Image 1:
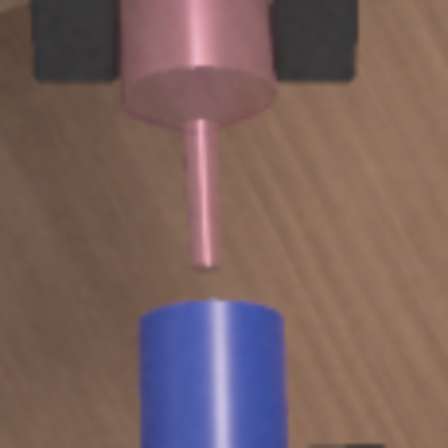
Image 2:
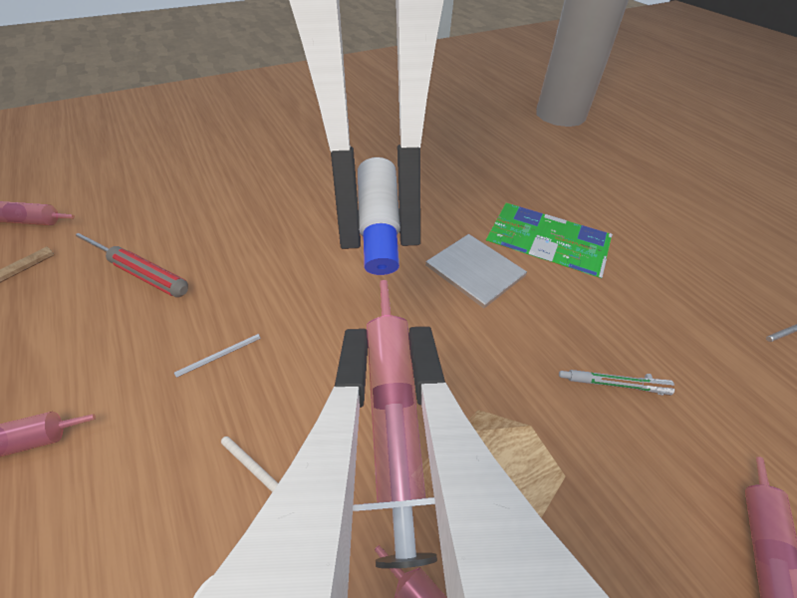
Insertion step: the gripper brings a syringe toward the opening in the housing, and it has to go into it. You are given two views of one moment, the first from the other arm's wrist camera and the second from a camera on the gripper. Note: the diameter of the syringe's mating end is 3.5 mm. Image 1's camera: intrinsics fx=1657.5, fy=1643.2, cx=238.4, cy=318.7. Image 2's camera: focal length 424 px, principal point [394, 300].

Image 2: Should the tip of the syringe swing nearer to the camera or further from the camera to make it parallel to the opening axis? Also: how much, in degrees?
0 degrees
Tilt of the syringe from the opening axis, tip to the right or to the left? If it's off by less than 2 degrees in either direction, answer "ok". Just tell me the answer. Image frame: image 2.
ok
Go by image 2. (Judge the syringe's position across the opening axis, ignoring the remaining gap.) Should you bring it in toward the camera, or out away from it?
In toward the camera
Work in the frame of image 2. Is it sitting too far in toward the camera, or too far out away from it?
Too far out away from it
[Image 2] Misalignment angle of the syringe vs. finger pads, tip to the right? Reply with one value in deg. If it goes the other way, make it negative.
-3
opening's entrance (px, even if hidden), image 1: [211, 322]
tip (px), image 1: [205, 268]
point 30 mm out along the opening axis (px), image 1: [204, 30]
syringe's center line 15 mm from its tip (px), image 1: [199, 123]
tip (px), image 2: [383, 281]
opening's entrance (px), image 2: [381, 266]
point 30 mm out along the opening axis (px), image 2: [385, 340]
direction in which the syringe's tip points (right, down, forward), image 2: [-0.08, -0.90, 0.42]
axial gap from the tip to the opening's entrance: 6 mm
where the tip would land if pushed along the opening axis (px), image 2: [383, 268]
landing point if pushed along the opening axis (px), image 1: [207, 326]
